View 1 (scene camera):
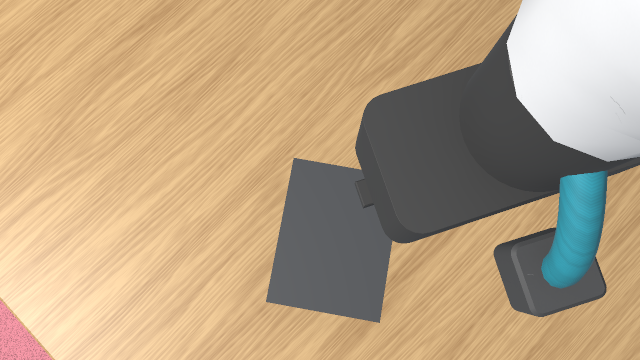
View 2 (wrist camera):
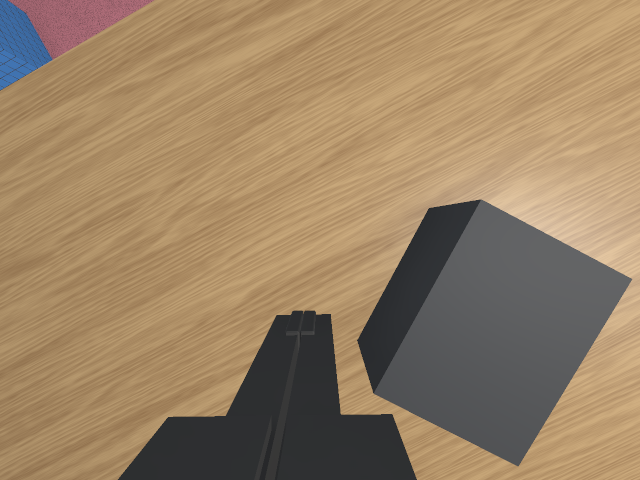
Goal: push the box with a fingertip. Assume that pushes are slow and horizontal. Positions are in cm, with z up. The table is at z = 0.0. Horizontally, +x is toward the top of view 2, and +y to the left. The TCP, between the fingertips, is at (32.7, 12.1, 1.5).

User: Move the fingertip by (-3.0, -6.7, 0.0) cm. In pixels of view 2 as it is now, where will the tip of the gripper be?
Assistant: (434, 388)

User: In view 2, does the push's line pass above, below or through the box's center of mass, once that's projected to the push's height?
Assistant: Below it

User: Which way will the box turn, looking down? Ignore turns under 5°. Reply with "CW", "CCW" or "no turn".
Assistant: CCW

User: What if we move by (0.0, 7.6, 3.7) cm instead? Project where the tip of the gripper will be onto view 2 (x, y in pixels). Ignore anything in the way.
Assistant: (85, 377)
